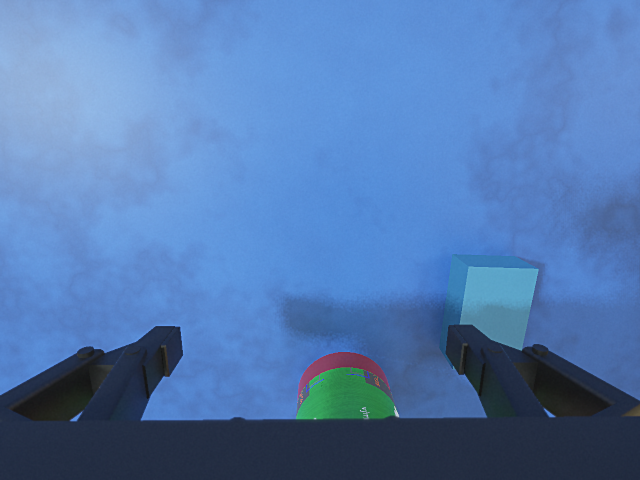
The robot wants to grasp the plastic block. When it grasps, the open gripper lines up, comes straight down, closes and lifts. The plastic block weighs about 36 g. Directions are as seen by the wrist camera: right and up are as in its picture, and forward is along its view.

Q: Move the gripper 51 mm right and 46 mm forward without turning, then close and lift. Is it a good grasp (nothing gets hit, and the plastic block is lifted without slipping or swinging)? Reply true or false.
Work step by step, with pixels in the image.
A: Open fingertips: [313, 315] and [511, 314]
Their height above the table: 13 mm
Way in: a finger hits the plastic block at [521, 311].
Answer: false

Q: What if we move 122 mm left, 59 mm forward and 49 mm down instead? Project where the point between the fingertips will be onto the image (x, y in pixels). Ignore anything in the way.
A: [100, 395]

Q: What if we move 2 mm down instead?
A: [315, 344]

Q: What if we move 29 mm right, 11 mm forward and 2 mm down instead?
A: [382, 336]
